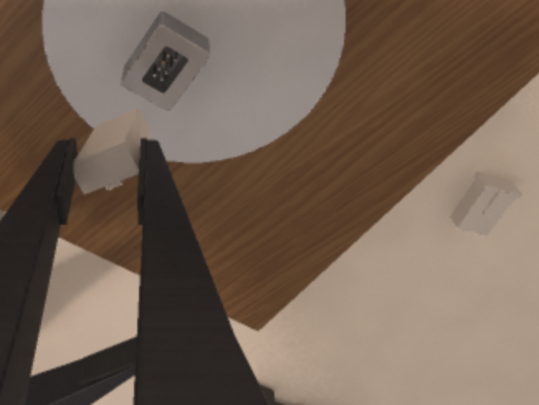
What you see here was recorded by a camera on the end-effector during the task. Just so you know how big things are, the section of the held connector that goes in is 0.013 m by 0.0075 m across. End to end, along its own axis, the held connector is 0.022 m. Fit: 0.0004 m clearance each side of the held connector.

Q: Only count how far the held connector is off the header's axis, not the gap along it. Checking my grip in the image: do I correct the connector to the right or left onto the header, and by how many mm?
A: Right, 9.0 mm

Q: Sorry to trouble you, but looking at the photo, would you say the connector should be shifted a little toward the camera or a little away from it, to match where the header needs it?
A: toward

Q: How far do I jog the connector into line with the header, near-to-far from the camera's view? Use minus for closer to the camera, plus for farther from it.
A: -4.0 mm

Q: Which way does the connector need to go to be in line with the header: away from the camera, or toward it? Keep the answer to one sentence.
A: It needs to go toward the camera.

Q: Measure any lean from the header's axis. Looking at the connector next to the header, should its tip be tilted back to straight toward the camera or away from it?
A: Its tip should be tilted back toward the camera.

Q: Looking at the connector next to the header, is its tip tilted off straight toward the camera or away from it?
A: Its tip is tilted off away from the camera.

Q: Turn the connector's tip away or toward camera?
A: toward

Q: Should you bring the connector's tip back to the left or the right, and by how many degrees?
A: The left, 7°

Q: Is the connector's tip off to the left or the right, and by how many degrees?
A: The right, 7°

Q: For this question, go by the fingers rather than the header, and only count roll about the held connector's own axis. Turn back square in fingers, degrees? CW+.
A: +26°

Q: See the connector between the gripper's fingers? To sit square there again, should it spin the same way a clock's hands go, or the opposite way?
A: It should spin the same way as a clock's hands, by 26°.

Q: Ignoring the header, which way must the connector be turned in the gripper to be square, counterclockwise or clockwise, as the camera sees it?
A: It must be turned clockwise in the gripper.

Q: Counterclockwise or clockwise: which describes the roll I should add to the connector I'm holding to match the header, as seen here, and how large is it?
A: Counterclockwise, 31°.

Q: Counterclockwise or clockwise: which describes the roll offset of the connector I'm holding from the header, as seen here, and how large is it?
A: Clockwise, 31°.

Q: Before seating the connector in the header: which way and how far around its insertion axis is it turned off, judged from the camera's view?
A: clockwise 31°
